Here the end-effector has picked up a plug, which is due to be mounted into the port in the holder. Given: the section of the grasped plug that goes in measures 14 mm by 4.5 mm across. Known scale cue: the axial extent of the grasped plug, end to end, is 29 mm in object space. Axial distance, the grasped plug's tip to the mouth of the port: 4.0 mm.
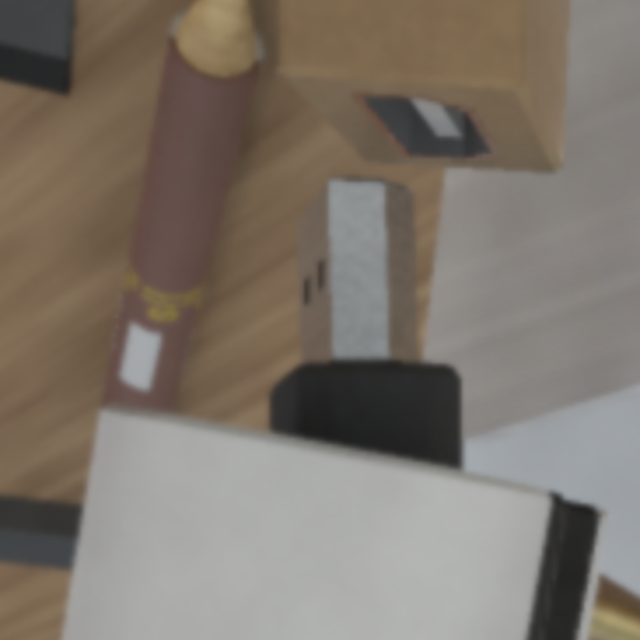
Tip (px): (355, 201)
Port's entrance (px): (433, 129)
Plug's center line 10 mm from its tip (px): (360, 395)
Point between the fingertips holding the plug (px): (404, 467)
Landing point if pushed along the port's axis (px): (358, 123)

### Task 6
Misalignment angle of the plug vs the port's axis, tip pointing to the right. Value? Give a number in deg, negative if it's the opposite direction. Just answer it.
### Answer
-4

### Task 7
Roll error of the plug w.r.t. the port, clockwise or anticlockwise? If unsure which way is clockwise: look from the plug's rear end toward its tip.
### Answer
Clockwise

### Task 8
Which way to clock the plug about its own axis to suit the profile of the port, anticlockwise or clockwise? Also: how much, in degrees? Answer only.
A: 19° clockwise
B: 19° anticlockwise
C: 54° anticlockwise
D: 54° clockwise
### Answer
B
